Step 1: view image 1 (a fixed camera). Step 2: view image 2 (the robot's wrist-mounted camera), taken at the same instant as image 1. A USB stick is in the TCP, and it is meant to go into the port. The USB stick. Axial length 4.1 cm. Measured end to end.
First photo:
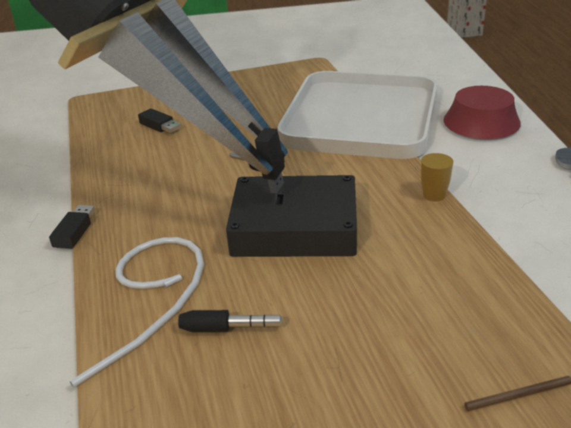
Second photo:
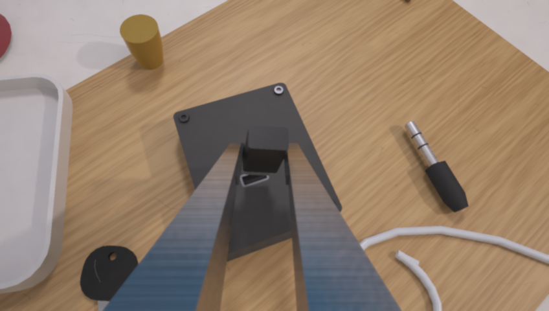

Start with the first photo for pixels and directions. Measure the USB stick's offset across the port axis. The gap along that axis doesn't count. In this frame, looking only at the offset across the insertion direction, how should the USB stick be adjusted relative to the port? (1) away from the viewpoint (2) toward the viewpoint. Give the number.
1
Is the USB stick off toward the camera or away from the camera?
toward the camera
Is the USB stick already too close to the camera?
Yes
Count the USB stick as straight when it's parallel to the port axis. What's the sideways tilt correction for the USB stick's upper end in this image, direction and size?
Right, 6°
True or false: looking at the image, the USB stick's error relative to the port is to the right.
False
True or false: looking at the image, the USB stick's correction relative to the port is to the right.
True
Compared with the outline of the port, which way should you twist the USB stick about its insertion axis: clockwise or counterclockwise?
Twist it counterclockwise.
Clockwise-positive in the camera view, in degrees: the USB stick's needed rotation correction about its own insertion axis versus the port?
-20°
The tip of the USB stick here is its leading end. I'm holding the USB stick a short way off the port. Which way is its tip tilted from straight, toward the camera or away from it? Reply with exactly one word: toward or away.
away
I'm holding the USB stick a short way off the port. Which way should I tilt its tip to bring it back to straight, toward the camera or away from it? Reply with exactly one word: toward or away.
toward
